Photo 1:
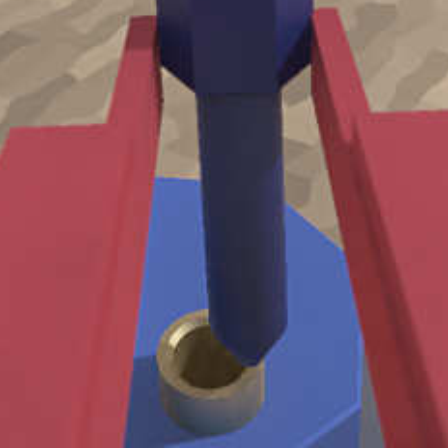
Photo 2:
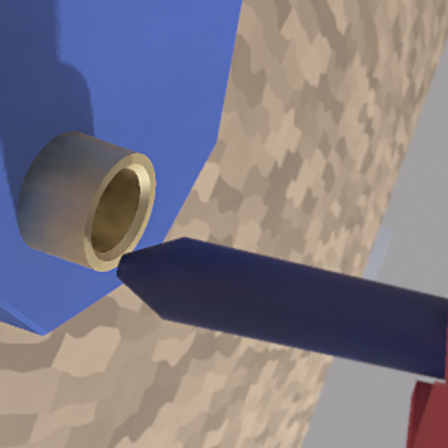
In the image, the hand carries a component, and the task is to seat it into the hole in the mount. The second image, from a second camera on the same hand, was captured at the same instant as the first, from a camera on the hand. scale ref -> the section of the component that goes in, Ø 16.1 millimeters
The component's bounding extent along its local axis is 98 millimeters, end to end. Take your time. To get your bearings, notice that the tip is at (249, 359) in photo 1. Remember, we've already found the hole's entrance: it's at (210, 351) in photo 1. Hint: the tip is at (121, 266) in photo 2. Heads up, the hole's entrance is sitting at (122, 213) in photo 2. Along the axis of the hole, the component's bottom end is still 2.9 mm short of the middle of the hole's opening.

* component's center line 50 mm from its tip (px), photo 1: (240, 147)
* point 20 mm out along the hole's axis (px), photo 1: (206, 285)
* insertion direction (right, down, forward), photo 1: [0.03, 0.87, 0.50]
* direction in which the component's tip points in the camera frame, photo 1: [0.05, 0.94, 0.34]
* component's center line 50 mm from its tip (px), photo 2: (384, 325)
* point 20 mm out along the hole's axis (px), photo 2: (224, 248)
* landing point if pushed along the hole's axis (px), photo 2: (107, 261)
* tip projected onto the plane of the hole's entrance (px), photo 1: (250, 368)

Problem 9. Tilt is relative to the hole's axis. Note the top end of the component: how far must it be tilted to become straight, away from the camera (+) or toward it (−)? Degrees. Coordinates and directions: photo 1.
-10°

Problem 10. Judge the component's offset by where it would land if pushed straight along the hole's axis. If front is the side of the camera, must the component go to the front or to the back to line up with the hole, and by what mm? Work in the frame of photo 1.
To the back, 4.6 mm.

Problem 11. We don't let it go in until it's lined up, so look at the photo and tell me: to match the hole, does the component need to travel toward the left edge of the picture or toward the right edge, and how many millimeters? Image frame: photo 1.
Toward the left edge, 8.2 mm

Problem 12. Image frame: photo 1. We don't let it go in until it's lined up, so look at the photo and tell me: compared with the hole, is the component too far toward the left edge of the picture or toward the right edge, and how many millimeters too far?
Toward the right edge, 8.2 mm
